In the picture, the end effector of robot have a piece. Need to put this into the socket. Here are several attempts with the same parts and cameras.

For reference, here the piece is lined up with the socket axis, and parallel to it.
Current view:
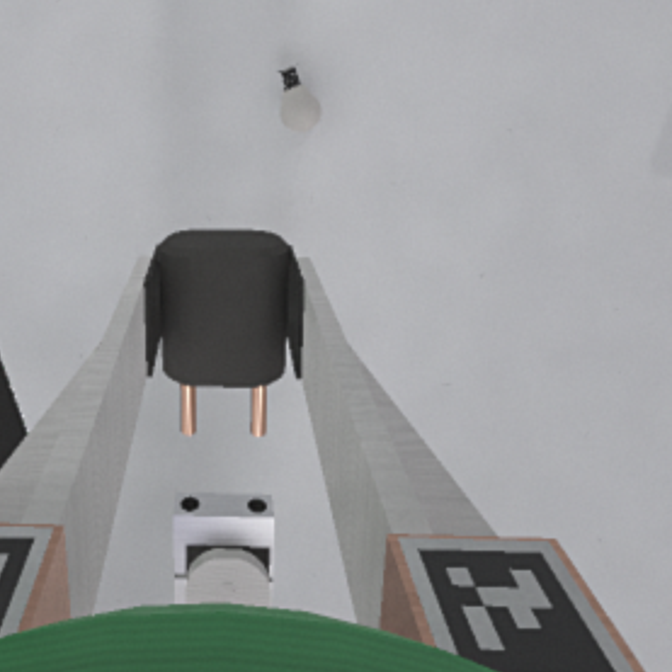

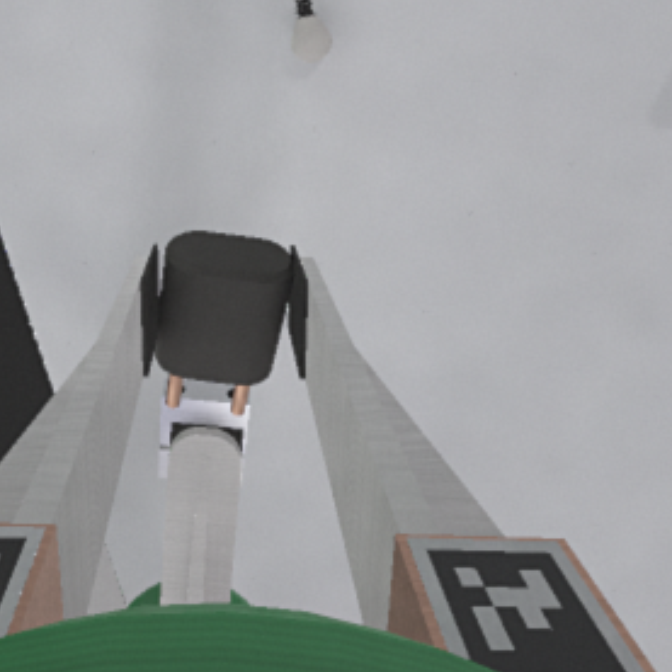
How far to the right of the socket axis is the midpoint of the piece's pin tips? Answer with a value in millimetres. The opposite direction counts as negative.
0.0
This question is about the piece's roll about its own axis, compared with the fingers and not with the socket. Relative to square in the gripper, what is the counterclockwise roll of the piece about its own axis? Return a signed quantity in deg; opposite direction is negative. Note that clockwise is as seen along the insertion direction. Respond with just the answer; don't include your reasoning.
-1.0
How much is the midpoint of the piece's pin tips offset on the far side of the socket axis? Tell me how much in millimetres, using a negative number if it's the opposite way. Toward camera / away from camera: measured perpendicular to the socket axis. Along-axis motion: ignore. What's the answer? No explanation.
-16.2

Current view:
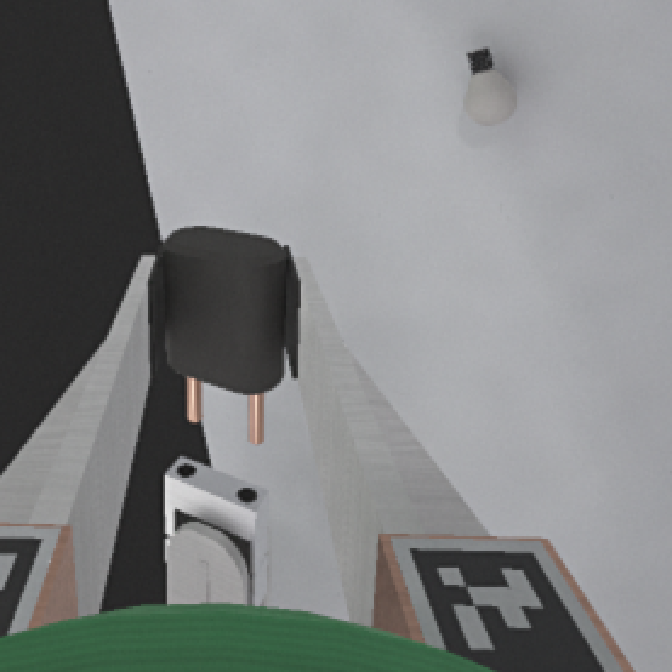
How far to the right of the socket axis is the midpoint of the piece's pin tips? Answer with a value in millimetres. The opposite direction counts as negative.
2.6
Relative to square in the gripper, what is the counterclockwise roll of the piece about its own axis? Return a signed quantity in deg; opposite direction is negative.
-28.2
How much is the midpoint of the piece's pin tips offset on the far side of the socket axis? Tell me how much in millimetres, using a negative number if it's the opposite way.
4.5

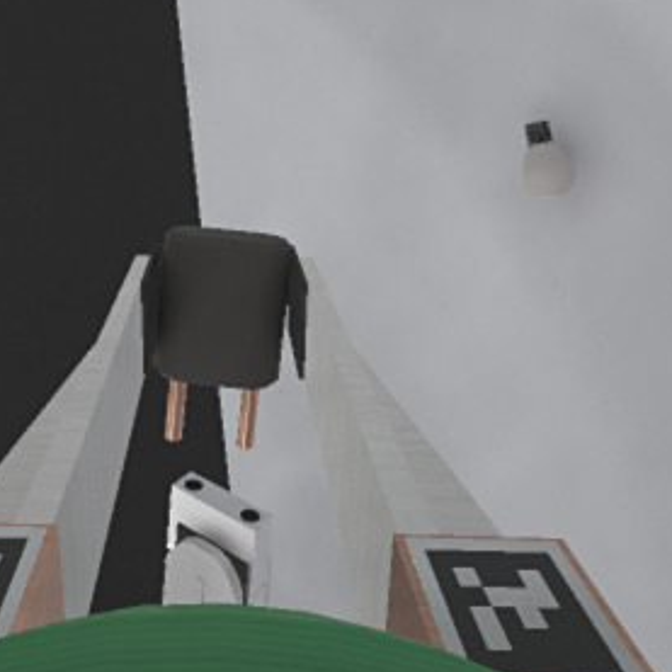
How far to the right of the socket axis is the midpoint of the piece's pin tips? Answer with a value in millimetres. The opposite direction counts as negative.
-4.5
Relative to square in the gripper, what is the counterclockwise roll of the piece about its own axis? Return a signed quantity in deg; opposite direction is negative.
-0.3
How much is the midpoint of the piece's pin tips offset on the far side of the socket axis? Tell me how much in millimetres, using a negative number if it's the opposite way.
-6.3

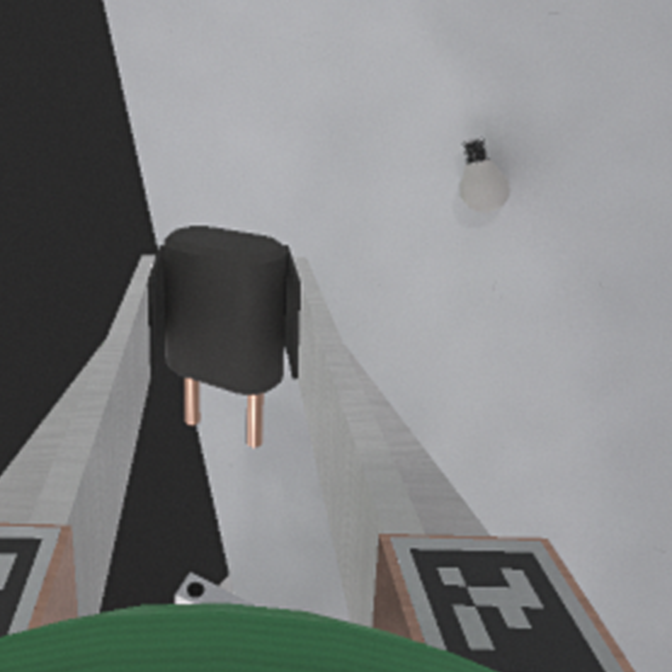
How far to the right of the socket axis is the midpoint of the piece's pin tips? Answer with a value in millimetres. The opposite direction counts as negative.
-0.2
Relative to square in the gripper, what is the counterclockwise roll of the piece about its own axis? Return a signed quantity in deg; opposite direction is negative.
-27.7
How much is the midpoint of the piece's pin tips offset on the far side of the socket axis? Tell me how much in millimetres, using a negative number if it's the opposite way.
-0.4

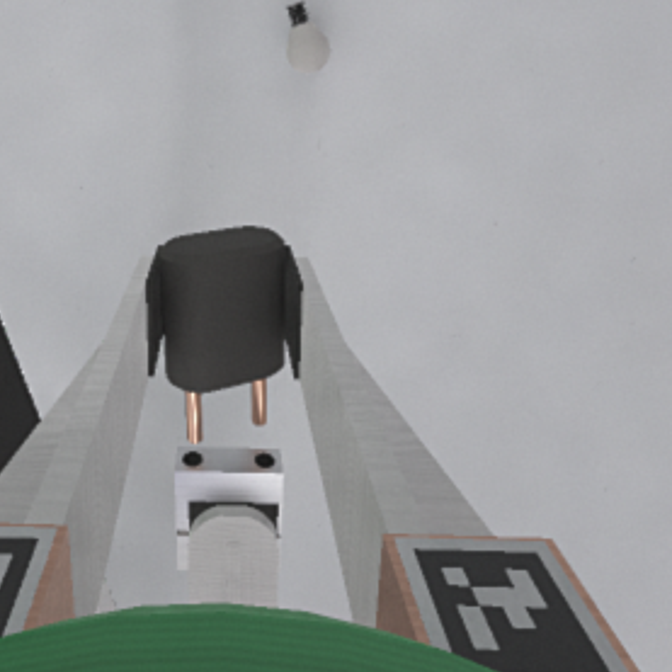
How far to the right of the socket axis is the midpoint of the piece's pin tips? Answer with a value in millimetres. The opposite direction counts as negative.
-0.2
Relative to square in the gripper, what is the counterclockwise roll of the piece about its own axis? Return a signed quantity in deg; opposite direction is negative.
21.9
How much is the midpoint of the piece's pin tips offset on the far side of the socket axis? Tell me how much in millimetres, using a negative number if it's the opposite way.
7.8

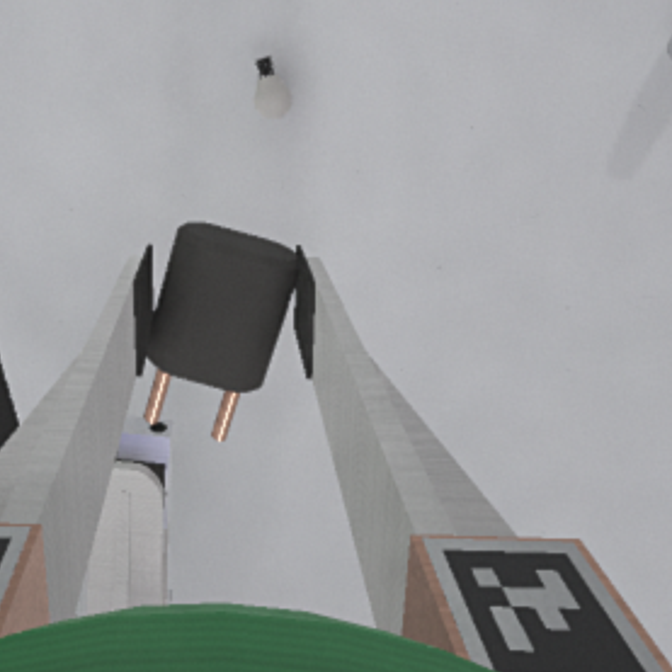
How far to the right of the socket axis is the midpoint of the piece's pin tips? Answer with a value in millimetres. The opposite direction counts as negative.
16.4
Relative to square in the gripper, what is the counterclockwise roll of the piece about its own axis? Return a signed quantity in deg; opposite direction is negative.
0.2
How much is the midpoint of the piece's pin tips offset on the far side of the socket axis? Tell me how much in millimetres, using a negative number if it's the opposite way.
-25.8

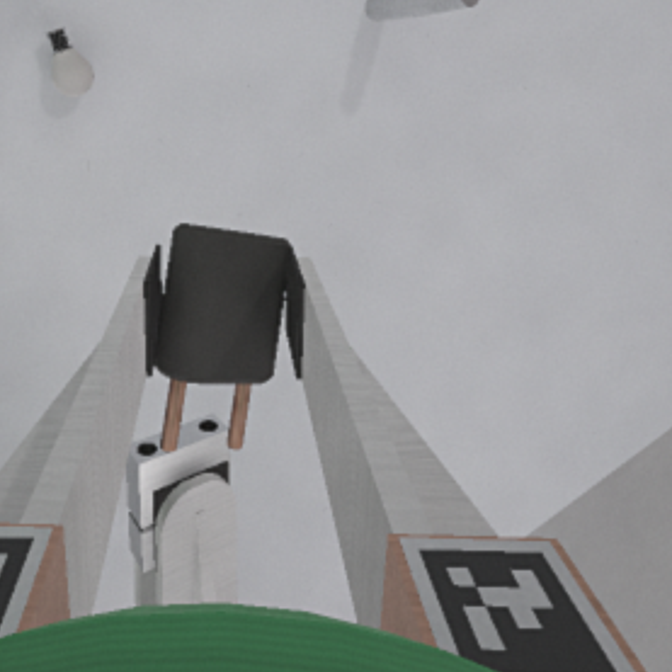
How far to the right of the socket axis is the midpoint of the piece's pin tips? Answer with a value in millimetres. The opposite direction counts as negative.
6.1
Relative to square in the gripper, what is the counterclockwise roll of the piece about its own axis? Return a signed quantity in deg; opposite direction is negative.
28.8
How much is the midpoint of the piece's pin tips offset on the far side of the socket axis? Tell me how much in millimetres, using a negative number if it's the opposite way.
-11.0
